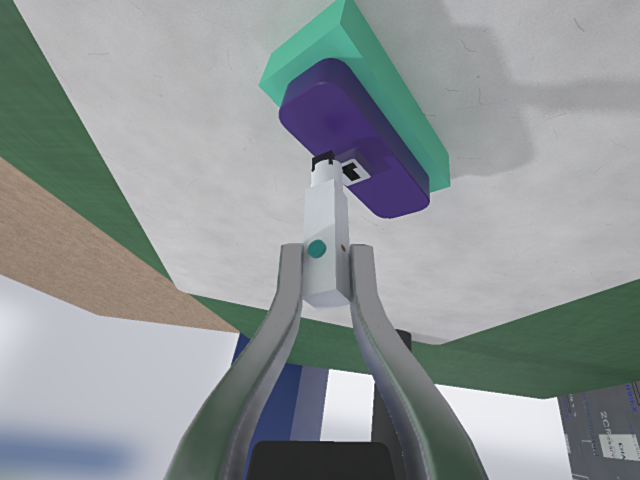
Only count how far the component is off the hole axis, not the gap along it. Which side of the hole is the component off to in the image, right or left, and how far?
Left, 10.8 mm
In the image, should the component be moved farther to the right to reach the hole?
Yes
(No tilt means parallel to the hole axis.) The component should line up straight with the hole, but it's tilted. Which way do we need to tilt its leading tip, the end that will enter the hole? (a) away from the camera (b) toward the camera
b
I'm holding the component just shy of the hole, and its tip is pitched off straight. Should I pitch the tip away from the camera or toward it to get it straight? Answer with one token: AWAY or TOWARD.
TOWARD
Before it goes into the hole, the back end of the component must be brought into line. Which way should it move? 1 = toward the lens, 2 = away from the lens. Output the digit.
2
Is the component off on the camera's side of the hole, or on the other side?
the camera's side
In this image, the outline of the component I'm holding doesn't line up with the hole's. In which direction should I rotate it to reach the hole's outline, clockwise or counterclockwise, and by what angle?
Counterclockwise, 11°.
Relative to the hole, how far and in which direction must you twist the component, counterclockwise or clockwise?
Twist it 11° counterclockwise.
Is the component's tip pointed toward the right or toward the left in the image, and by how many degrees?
Toward the left, 8°
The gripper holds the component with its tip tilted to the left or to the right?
The tip is tilted to the left.
